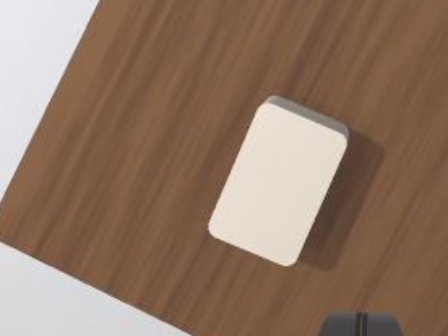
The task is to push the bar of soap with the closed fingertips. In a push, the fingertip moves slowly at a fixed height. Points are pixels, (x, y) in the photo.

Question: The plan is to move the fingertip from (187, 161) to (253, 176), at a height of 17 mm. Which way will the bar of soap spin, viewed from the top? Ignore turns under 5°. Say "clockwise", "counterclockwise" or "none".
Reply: none

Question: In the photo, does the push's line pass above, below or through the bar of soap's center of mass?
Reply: Through it

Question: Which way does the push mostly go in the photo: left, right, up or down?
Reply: right
